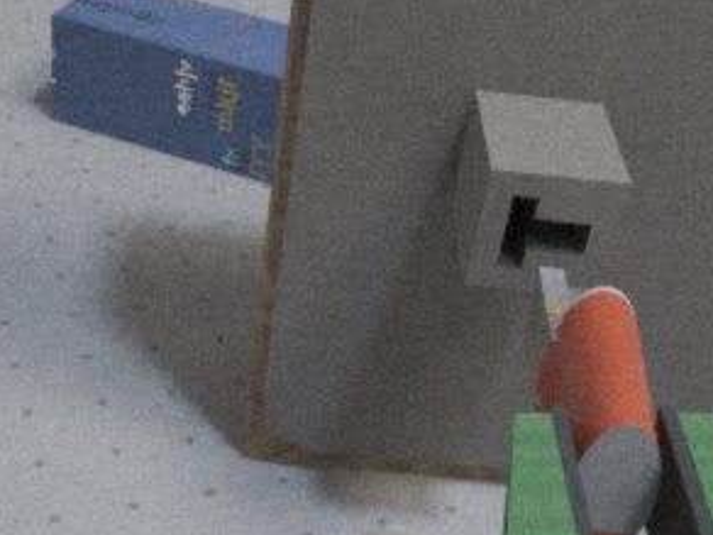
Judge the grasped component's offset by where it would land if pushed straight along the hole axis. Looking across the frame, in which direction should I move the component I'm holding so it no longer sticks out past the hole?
To the left.

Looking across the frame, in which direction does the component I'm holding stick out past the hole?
To the right.

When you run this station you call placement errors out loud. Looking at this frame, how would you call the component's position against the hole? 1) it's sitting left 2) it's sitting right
2

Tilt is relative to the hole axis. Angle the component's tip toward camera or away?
toward

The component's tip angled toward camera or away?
away

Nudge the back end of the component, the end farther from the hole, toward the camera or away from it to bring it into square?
Away from it

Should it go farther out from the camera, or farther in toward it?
Farther in toward the camera, 5.3 mm.
